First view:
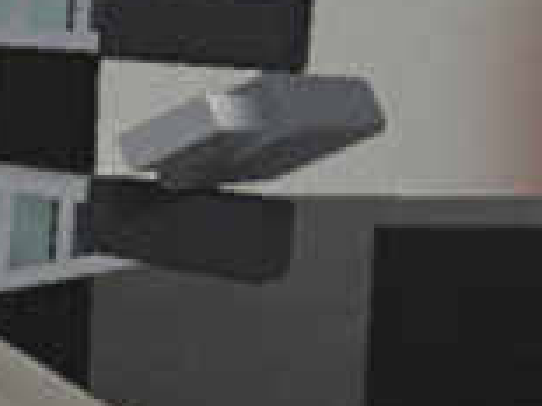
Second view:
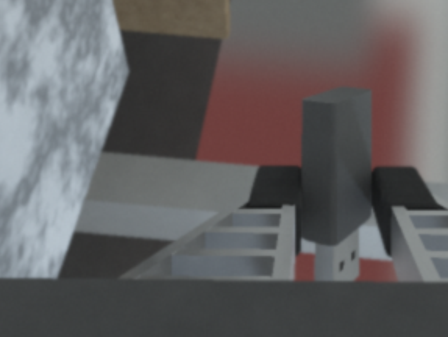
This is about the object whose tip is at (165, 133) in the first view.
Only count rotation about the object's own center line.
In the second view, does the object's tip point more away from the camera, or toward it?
away
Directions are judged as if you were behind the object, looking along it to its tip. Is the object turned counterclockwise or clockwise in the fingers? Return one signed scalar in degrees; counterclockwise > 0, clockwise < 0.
-29.7
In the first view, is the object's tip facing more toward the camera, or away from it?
toward
